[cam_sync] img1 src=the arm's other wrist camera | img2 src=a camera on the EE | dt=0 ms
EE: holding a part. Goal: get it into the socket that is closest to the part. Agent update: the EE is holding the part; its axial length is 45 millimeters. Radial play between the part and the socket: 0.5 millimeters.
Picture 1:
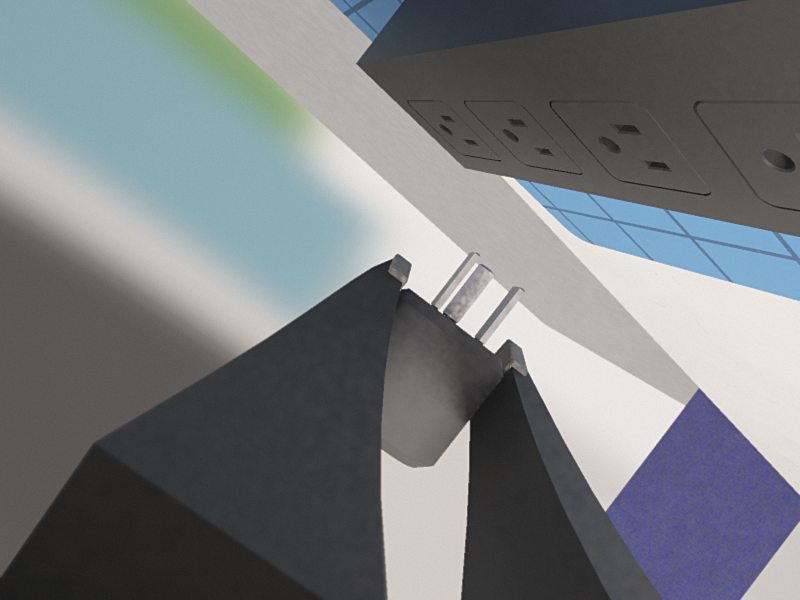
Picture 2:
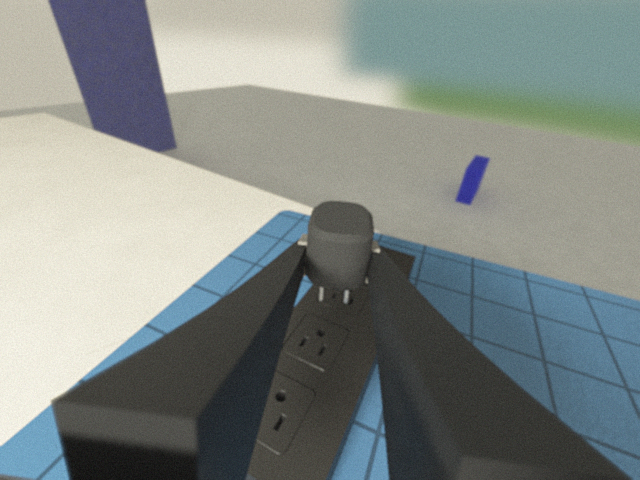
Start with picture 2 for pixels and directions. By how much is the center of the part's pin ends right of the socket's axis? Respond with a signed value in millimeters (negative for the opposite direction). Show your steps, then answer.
Tip at (334, 291), socket at (316, 339)
Gap along the axis ≈ 41.9 mm
Pushed straight in, it lands at (328, 341)
Its miss has a component of 12.2 px right
Scale that way ≈ 1.63 px/mm
Offset = 12.2 / 1.63 = 7.5 mm
So: 7.5
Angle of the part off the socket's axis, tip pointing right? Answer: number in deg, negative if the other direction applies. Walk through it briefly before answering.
Tip at (334, 291)
30 mm back along its center line: (339, 244)
If it were straight, that would be at (338, 245)
The difference has a component of 0.2 px right
At about 2.09 px/mm, that's 0.2 / 2.09 = 0.1 mm
Its rear end leans asin(0.1 / 30) = 0° that way
So: 0
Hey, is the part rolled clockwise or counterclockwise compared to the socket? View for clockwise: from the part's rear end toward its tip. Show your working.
Across its tip, its midline runs from (320, 290) to (347, 292)
Matched to the socket, that would run from (322, 287) to (346, 296)
So it's rolled about 21° counterclockwise
So: counterclockwise
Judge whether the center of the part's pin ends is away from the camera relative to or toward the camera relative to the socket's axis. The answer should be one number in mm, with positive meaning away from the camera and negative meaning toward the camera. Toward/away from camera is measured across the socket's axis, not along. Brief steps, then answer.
Picture 2: tip at (334, 291), socket at (316, 339)
Picture 1: tip at (493, 269), socket at (625, 146)
Let g be the gap along the axis, d the offset away from picture 2's camera, and s the offset to the right in picture 2
s ≈ 7.5 mm
In picture 2 it looks 25.0 mm out along the axis: 0.62 g + 0.79 d - 0.02 s = 25.0
In picture 1 it looks 38.0 mm out along the axis: 0.93 g + 0.36 d - 0.08 s = 38.0
Solving: g = 41.9 mm, d = -1.1 mm
So: -1.1
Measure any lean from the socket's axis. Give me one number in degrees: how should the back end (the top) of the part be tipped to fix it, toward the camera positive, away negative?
+2°
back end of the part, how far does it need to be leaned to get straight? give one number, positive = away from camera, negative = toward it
-2°
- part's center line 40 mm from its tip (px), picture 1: (387, 405)
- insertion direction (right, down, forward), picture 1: [0.61, -0.80, 0.01]
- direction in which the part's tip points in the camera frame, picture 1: [0.61, -0.79, -0.03]
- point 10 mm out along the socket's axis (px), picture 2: (317, 328)
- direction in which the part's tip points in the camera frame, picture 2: [-0.06, 0.85, 0.53]
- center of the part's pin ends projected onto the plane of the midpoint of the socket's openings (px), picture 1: (602, 125)
